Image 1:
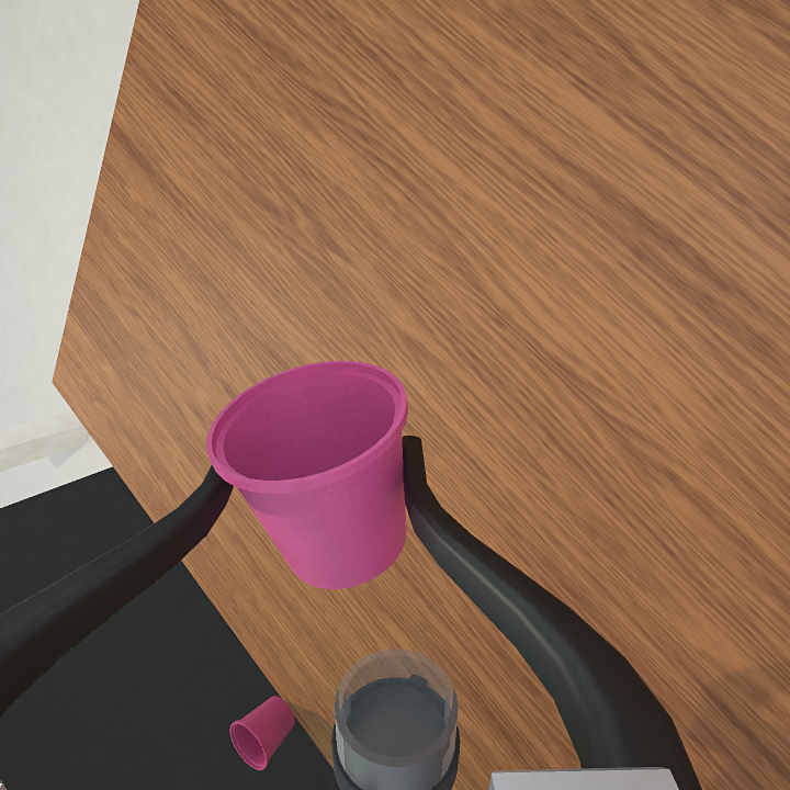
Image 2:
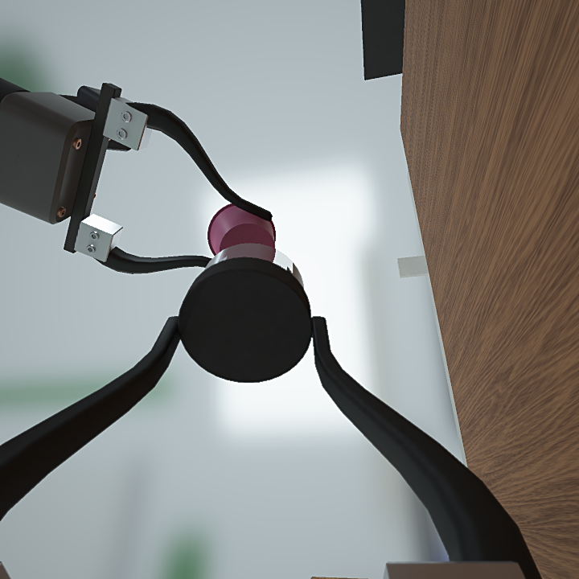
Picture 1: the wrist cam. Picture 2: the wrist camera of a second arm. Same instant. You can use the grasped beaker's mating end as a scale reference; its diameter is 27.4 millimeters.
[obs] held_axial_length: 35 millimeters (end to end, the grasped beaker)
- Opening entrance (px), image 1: (396, 701)
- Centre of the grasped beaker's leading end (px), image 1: (346, 537)
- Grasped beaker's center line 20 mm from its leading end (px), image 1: (325, 471)
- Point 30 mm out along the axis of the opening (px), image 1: (397, 626)
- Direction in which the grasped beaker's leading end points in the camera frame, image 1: [0.17, 0.82, 0.55]
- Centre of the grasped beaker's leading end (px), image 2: (247, 251)
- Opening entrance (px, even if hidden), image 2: (252, 292)
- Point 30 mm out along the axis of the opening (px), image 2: (258, 258)
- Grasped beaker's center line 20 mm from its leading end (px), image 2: (244, 241)
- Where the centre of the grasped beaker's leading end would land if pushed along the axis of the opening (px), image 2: (230, 316)
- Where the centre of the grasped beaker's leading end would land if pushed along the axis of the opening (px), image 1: (353, 712)

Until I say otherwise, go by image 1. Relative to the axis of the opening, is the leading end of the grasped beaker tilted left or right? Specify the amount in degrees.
11° right

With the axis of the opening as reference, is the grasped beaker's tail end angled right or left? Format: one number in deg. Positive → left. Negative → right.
11

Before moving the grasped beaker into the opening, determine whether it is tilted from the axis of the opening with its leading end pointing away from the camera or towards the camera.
Away

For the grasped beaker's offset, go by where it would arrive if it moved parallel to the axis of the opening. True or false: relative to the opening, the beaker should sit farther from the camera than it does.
True

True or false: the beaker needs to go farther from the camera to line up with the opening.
True

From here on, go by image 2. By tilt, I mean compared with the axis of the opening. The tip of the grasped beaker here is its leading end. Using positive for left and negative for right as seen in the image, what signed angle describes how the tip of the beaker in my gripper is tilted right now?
-9°

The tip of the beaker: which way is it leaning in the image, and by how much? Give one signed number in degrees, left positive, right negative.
-9°

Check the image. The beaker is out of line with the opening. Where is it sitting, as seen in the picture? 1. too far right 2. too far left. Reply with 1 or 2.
2

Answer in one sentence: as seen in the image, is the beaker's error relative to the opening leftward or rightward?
Its error is leftward.
